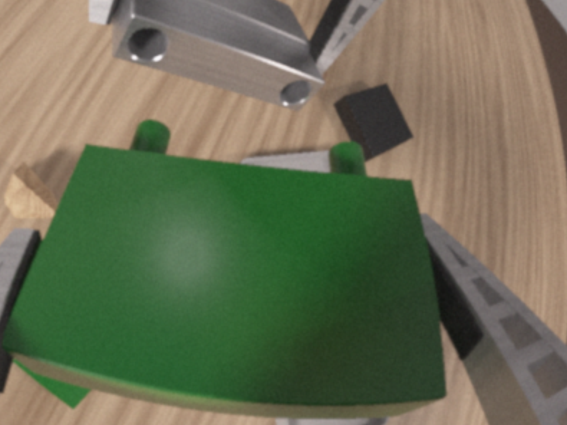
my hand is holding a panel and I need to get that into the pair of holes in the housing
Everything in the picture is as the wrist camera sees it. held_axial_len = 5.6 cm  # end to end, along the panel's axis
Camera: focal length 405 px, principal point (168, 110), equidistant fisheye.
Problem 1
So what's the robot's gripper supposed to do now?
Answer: Tilt the panel's rear end 13 degrees to the right and 12 degrees further from the camera, pivoting on its leading end. Twist it 28 degrees clockwise, as seen from its rear end. Move the panel 4.3 mm nearer to the camera. Then push it straight in.
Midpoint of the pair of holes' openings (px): (230, 70)
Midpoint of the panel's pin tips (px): (250, 142)
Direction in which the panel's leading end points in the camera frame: [0.19, -0.65, 0.74]
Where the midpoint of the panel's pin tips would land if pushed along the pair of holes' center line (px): (233, 82)
